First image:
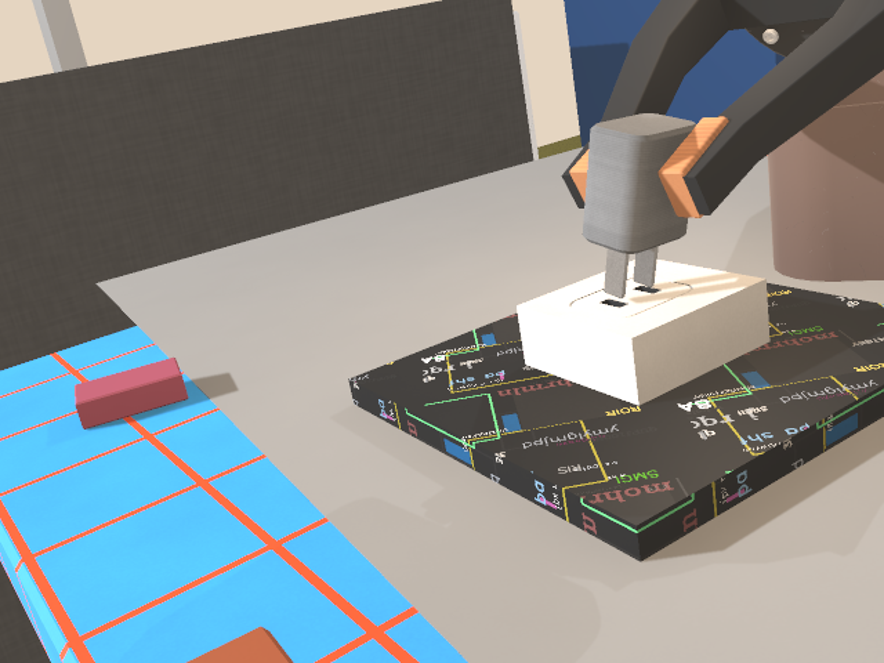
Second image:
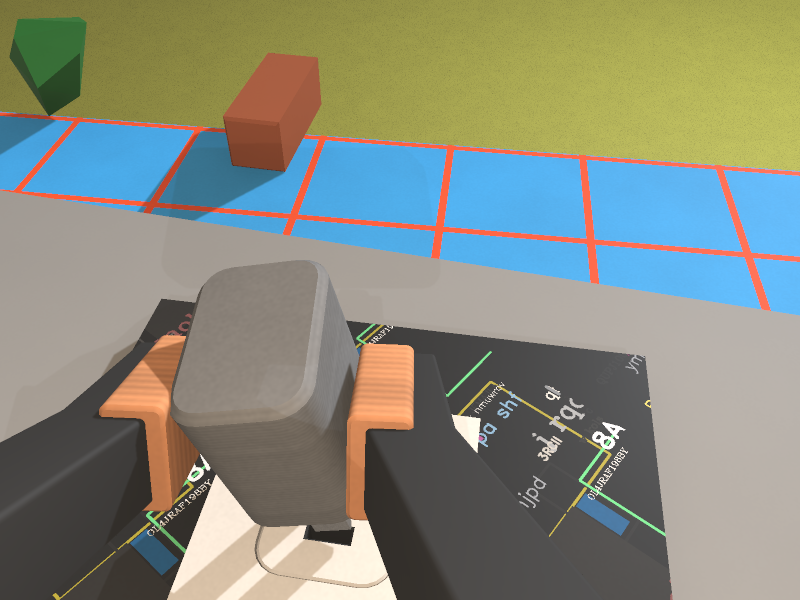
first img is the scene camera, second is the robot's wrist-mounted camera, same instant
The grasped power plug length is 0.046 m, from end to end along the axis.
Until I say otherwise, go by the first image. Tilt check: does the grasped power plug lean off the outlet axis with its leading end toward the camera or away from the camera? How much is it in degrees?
away, 4°
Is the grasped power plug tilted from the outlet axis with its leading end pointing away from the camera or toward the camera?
away
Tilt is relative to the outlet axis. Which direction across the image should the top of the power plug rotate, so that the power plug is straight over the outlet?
Left
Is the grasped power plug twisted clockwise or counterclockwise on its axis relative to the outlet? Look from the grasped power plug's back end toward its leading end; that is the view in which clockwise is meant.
counterclockwise
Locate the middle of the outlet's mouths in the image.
(630, 296)
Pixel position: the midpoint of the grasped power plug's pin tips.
(628, 289)
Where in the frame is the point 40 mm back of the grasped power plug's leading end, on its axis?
(643, 148)
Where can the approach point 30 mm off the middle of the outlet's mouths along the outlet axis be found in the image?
(619, 191)
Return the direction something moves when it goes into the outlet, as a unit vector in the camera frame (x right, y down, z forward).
[0.17, 0.93, 0.33]
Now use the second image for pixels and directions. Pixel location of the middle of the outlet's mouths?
(337, 500)
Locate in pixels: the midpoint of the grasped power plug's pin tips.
(337, 493)
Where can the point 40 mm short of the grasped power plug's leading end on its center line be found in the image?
(264, 359)
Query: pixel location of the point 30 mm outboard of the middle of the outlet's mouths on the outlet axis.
(326, 396)
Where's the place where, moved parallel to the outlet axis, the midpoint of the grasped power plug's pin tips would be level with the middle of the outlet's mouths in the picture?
(337, 498)
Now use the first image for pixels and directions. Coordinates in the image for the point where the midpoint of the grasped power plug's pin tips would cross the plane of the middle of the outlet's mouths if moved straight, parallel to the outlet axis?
(629, 296)
